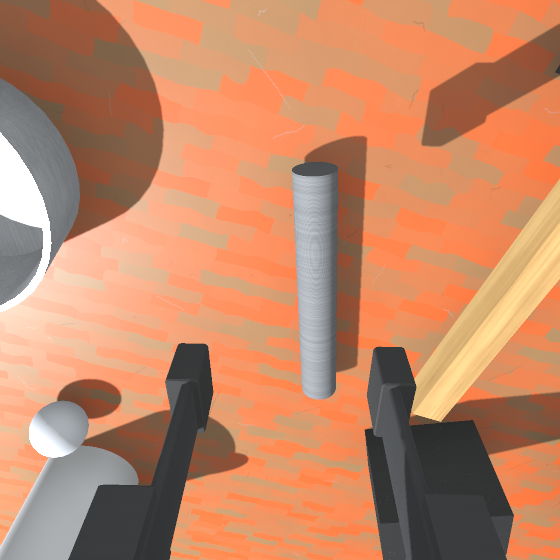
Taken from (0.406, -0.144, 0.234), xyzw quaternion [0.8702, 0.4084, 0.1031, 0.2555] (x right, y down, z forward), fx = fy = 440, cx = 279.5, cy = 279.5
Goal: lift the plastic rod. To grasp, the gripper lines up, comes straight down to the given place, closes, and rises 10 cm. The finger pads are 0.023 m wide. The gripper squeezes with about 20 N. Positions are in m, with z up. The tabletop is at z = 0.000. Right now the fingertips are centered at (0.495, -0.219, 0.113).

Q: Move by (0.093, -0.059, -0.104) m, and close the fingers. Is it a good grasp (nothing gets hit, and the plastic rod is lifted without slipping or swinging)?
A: Yes

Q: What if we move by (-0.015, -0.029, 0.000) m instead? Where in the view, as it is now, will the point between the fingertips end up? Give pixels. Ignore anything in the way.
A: (206, 383)

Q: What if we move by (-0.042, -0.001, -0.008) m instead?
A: (211, 286)

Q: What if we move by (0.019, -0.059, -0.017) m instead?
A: (219, 426)

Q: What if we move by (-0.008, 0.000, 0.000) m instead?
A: (275, 357)
